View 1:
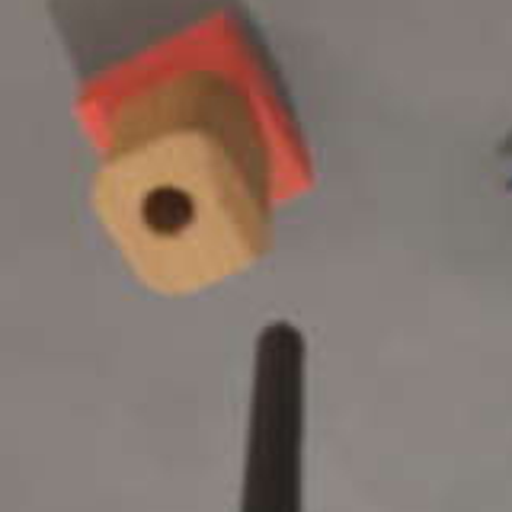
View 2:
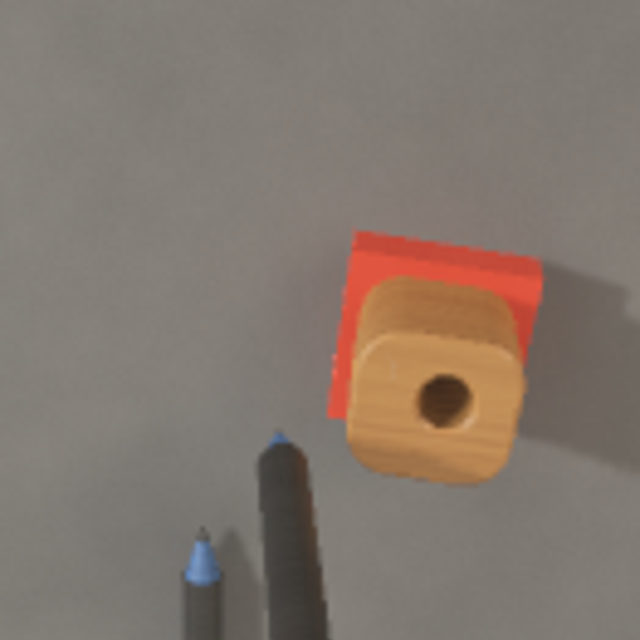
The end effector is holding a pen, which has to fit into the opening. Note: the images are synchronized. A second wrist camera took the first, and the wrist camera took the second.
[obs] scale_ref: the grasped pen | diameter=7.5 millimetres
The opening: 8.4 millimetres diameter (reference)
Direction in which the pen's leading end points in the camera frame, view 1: [0.05, -0.40, 0.91]
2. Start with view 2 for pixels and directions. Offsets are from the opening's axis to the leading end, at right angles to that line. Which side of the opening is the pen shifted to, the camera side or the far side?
The far side, 5.0 mm.
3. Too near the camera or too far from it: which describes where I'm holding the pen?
Too far from it.
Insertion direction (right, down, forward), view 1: [0.05, -0.54, 0.84]
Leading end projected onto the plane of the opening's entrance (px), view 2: (280, 425)
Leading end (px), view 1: (282, 321)
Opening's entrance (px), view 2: (446, 405)
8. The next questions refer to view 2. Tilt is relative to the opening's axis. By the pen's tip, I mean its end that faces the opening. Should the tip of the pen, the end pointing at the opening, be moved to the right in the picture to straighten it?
Yes
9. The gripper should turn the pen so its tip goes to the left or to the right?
So the tip goes to the right.
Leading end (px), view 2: (279, 432)
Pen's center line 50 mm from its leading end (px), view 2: (299, 632)
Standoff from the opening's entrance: 2.5 mm
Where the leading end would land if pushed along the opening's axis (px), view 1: (282, 313)
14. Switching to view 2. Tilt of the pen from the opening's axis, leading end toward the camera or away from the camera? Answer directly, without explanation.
Toward
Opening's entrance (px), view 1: (167, 211)
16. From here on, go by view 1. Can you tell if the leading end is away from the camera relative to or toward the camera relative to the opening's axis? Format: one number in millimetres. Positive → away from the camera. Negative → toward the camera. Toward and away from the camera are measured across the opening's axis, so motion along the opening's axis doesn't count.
15.8
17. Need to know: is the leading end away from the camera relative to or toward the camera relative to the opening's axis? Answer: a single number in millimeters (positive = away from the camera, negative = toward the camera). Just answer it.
15.8
